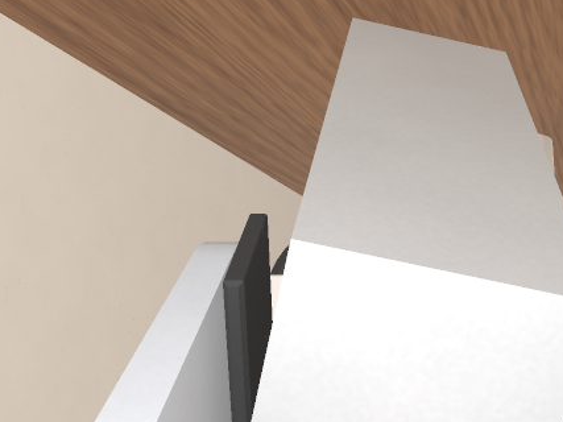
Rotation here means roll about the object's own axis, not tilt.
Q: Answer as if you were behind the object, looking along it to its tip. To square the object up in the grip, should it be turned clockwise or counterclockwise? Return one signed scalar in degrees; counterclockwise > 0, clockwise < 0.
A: +13.1

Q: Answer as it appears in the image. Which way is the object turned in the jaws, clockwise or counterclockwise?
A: clockwise

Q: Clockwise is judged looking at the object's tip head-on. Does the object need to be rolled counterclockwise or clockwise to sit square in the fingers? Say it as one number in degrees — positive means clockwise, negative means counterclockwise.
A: +13.1
